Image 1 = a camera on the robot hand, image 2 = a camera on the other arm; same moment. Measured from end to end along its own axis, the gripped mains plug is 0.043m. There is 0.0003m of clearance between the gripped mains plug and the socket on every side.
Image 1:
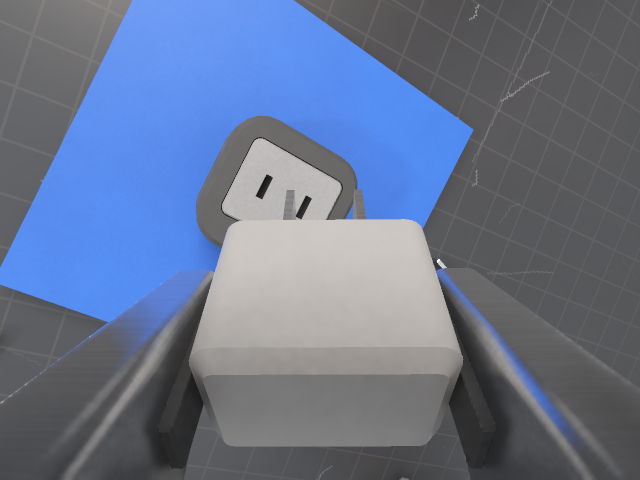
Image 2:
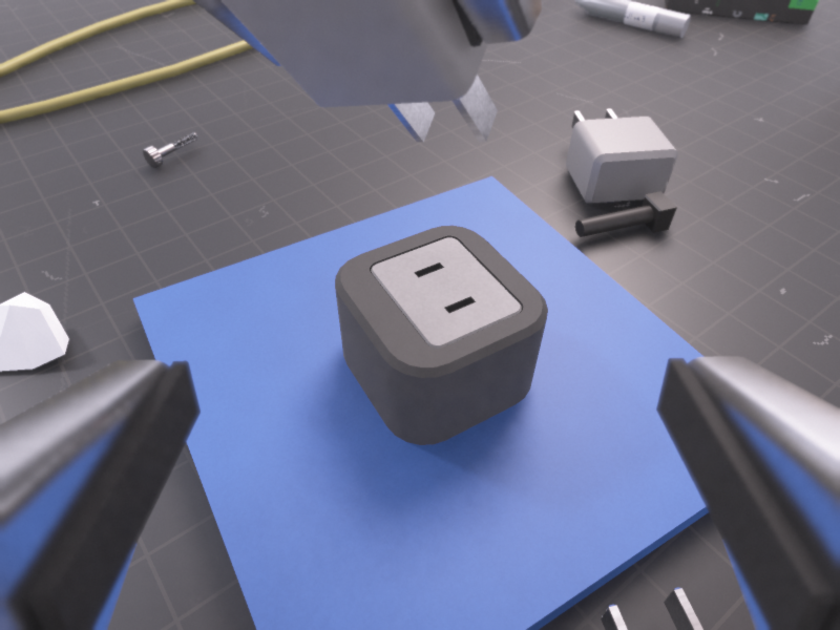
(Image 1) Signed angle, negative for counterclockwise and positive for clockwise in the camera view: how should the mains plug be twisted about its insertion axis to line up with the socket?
33°

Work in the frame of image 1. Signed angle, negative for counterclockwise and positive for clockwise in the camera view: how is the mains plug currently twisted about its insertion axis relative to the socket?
-33°

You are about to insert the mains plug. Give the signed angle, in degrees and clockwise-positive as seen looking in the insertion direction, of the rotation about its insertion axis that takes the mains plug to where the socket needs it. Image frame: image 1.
+33°

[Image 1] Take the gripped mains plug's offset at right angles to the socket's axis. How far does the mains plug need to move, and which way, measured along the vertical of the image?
1.5 mm toward the bottom

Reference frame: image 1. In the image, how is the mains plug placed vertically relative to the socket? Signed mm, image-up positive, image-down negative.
+1.5 mm

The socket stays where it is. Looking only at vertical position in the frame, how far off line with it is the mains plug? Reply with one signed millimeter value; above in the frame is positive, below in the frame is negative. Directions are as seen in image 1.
+1.5 mm

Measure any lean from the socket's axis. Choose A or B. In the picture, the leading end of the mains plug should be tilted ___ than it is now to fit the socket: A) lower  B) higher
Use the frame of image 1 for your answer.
A

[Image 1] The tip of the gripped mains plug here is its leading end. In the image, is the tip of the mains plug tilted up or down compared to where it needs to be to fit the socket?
up

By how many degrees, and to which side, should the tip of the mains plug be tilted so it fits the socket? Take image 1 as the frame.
15° to the left
